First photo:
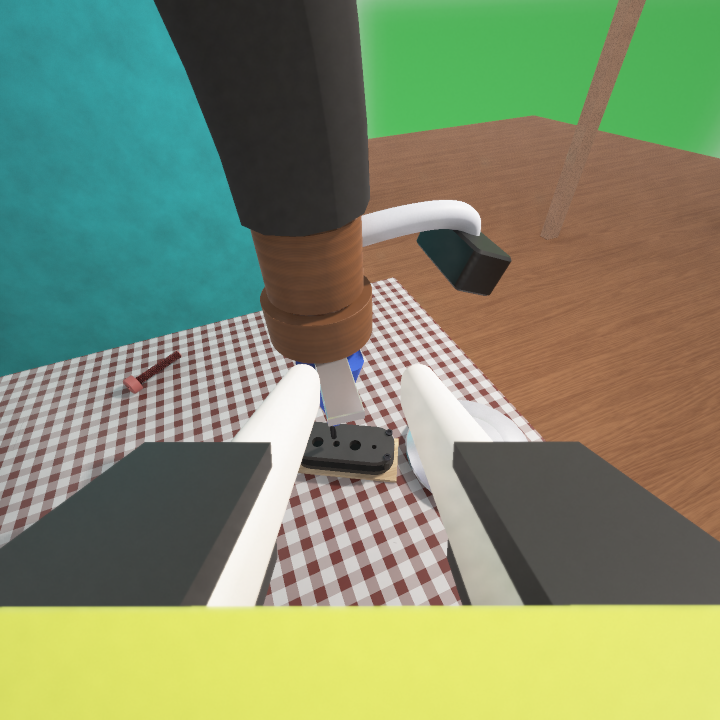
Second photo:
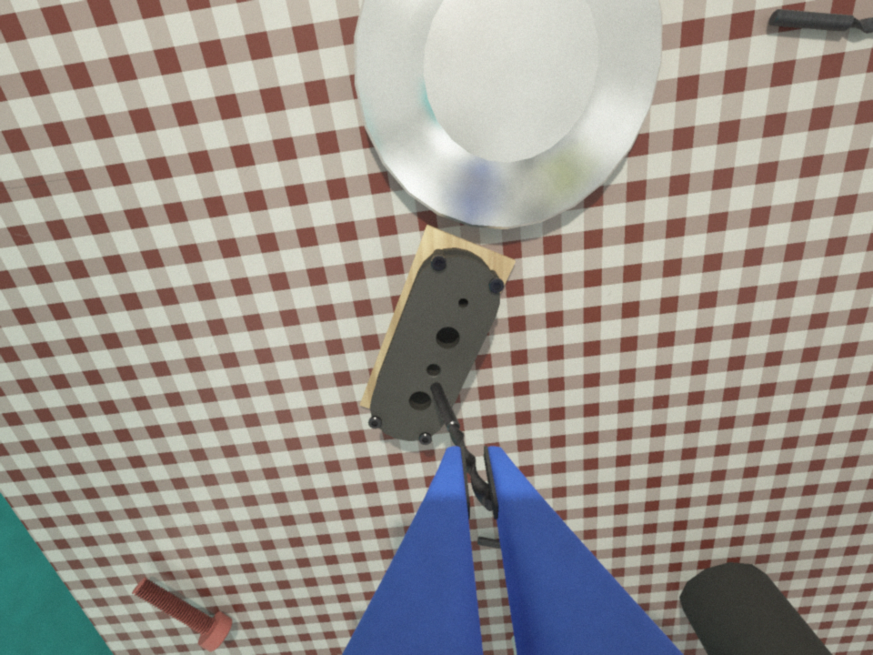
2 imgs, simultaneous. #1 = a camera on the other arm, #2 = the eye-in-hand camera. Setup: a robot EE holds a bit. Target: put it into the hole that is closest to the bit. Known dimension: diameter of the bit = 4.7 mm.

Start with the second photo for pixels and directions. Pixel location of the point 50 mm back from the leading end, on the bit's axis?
(474, 473)
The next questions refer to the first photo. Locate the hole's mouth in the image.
(336, 443)
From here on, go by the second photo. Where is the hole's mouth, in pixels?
(433, 370)
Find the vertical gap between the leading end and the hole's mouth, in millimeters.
12 mm
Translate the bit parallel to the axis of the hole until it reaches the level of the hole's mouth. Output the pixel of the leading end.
(435, 372)
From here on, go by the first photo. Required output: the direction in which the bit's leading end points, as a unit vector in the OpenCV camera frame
[-0.01, 0.54, 0.84]
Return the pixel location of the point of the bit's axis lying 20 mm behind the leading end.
(332, 427)
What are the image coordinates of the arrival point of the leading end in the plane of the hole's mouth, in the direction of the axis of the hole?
(335, 444)
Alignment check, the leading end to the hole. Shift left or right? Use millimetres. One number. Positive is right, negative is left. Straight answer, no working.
1
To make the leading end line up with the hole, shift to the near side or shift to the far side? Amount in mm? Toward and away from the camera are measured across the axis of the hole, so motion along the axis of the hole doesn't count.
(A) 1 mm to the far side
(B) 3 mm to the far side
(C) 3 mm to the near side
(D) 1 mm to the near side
A
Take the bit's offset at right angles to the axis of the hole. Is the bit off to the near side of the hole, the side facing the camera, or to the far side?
near
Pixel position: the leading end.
(334, 436)
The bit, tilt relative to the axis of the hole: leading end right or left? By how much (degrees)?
0 degrees
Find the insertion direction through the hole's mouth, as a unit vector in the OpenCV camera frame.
[0.04, 0.72, 0.70]
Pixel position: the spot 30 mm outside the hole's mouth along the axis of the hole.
(333, 422)
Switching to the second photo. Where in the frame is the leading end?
(435, 386)
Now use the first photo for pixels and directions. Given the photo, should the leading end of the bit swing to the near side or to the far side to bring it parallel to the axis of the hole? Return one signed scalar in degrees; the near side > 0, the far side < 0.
13
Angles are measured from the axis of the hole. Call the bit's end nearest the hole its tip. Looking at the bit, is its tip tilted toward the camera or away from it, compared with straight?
away
